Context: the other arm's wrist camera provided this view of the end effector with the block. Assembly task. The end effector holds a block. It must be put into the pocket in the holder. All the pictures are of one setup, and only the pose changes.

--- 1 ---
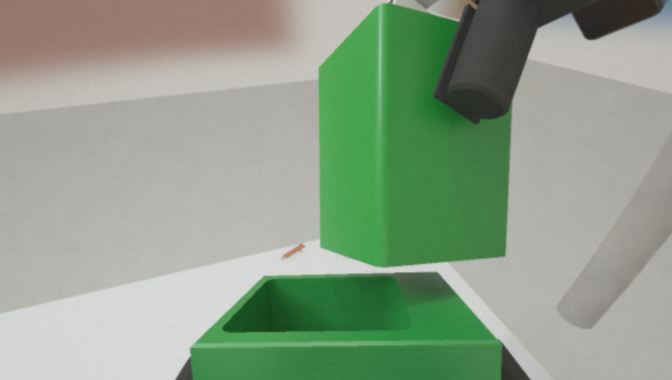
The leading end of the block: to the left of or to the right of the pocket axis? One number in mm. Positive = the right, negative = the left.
29

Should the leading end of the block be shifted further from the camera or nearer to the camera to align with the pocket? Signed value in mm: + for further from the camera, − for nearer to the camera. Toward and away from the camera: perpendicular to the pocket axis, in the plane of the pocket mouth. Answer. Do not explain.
-16

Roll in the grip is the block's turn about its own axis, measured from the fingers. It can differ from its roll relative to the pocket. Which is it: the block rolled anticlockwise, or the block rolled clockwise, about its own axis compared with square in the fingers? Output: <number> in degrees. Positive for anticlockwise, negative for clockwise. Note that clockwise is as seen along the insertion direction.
0

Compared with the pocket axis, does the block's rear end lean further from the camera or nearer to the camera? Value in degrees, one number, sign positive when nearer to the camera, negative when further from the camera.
-3

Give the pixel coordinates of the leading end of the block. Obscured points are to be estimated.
(404, 251)

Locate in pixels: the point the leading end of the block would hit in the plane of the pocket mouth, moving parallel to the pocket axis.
(404, 283)

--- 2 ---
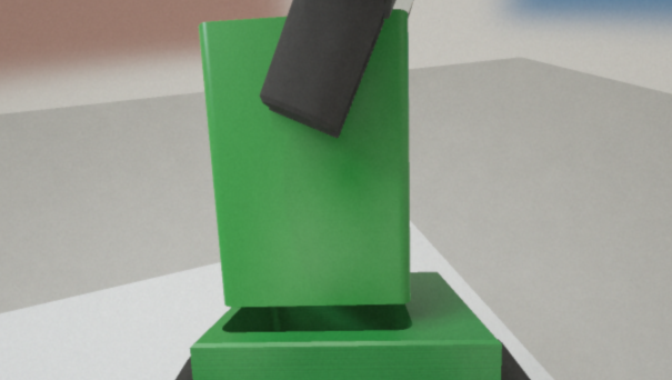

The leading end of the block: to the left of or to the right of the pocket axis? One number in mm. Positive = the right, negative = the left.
0

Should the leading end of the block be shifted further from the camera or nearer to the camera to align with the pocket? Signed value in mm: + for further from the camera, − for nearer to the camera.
0

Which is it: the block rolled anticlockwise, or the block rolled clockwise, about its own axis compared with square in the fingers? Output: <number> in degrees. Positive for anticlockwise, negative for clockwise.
0

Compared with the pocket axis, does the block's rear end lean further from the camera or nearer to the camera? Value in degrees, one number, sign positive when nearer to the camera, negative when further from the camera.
0

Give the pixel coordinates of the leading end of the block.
(324, 279)

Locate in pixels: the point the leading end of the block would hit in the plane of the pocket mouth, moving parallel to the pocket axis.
(325, 298)
